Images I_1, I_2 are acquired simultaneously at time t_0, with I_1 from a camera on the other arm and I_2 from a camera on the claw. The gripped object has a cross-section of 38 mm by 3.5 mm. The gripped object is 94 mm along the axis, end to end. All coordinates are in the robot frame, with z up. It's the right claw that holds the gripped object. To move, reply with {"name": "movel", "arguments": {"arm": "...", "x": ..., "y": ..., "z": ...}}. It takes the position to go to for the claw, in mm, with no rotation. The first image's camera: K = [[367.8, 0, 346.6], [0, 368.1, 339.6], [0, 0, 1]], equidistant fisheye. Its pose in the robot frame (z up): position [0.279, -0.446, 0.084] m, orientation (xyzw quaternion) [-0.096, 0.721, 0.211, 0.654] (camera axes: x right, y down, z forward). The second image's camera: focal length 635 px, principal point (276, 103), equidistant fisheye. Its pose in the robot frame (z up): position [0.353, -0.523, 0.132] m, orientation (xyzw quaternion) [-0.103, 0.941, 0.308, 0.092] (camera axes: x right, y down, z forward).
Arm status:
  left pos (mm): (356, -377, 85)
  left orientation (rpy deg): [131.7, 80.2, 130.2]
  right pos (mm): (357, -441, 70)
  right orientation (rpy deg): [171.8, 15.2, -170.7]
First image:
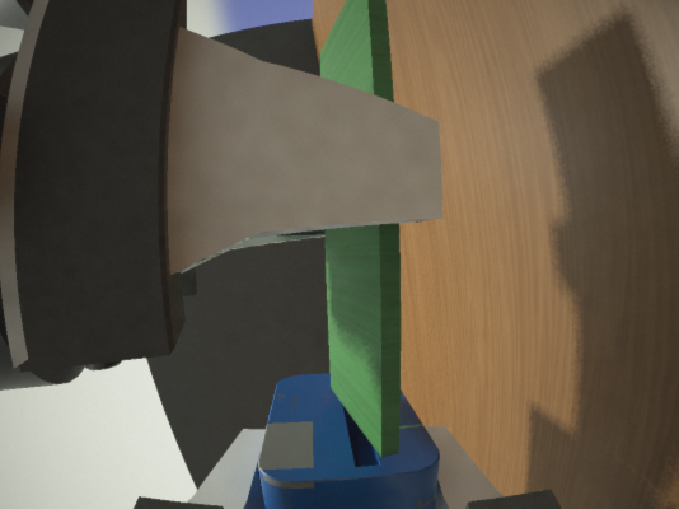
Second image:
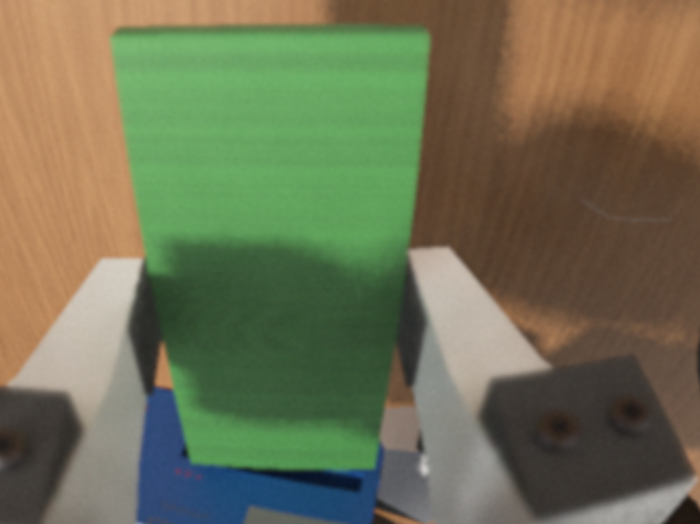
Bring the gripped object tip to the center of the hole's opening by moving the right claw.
{"name": "movel", "arguments": {"arm": "right", "x": 359, "y": -438, "z": 71}}

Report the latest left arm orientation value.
[131.7, 80.2, 130.2]
